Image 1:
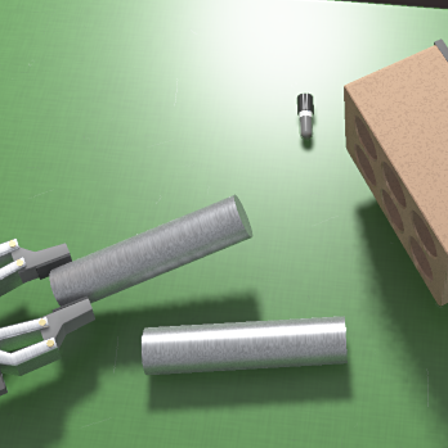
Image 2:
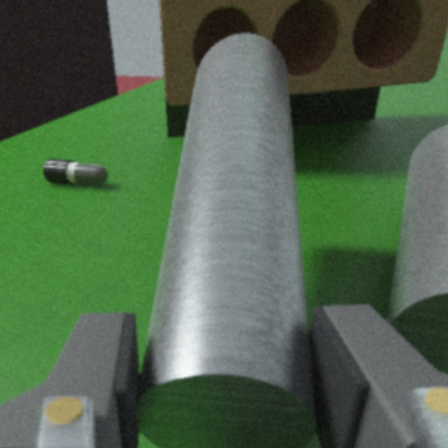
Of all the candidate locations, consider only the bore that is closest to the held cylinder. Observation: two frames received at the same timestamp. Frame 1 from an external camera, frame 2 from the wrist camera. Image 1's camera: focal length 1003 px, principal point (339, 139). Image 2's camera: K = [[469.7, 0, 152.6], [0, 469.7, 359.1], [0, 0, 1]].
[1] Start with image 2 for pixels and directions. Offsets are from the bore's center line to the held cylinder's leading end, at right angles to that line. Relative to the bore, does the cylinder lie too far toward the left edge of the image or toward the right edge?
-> It lies too far toward the left edge.

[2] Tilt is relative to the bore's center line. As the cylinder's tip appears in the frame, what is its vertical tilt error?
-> Tip tilted up

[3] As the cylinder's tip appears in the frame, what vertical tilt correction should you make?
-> Tip tilted down

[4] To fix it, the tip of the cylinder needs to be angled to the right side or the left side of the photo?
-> It needs to be angled to the left side.

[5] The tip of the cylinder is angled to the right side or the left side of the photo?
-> It is angled to the right side.

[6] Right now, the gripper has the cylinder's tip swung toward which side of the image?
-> Right
